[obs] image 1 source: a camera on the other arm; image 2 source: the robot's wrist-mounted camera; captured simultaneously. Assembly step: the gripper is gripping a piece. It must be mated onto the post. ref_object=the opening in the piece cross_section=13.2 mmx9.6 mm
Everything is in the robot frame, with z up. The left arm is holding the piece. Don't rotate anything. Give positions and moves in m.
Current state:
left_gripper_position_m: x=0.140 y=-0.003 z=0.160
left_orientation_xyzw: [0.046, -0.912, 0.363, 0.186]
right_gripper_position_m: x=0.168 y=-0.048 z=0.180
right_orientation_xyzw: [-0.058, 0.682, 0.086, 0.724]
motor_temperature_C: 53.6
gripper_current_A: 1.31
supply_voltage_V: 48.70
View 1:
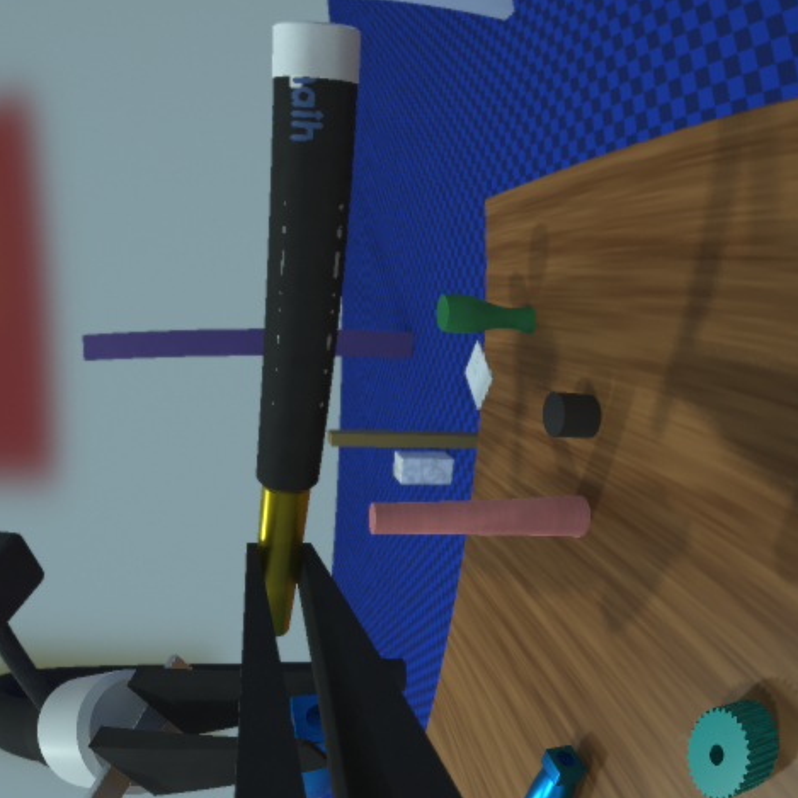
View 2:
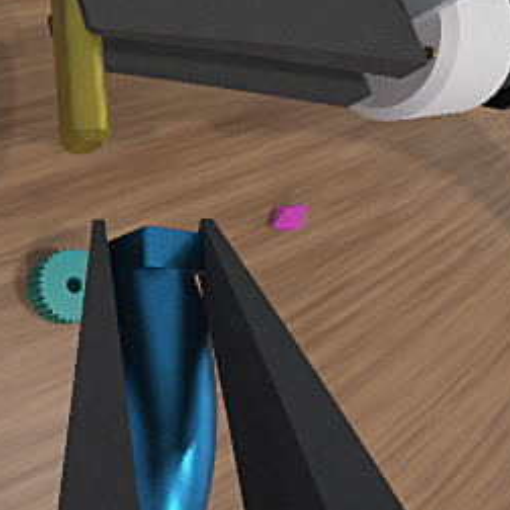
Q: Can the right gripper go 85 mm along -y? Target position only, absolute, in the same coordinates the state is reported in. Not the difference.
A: x=0.168 y=-0.133 z=0.180
